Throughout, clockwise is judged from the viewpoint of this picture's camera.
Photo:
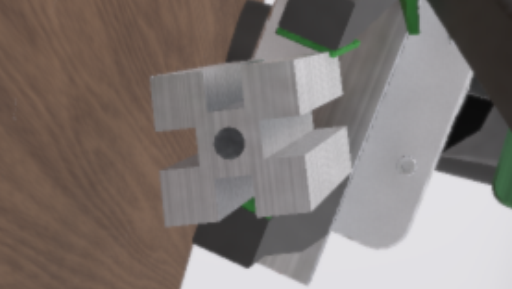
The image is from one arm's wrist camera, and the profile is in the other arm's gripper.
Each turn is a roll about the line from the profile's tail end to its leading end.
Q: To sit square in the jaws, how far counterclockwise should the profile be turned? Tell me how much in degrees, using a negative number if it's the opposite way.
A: -29
